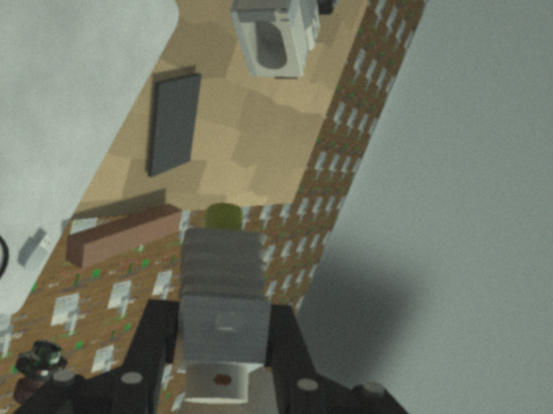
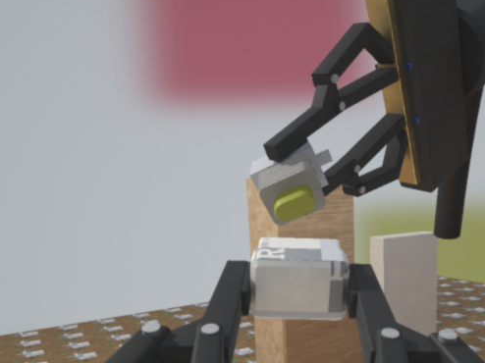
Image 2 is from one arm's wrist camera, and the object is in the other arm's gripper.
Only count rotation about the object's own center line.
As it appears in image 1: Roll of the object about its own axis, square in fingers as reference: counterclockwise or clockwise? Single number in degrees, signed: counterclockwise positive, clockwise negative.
-6.4
